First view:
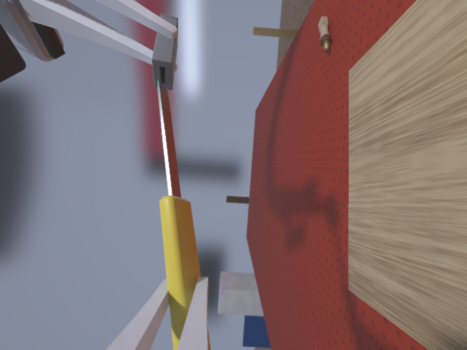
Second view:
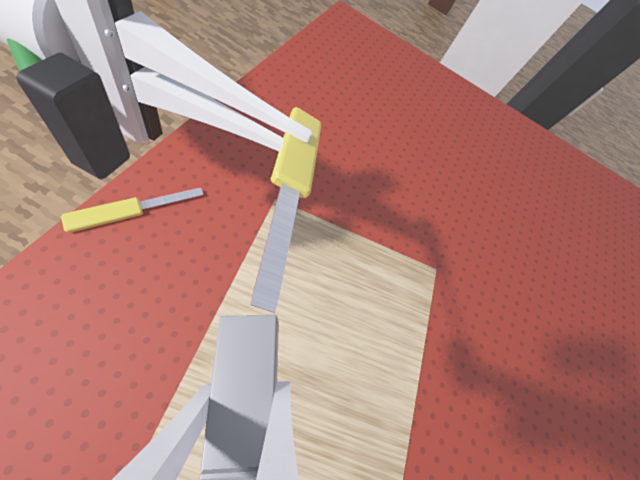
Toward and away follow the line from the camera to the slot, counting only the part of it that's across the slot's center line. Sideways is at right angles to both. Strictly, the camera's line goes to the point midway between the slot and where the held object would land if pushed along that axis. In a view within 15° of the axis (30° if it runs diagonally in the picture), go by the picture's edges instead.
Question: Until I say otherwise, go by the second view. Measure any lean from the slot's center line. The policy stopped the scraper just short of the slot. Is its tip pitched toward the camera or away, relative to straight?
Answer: Its tip is pitched toward the camera.
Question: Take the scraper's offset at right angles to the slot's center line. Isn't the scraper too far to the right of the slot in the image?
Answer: Yes
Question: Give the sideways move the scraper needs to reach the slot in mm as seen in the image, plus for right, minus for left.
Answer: -4.4 mm
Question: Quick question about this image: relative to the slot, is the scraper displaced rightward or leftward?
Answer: It's displaced rightward.
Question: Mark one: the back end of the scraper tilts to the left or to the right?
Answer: right
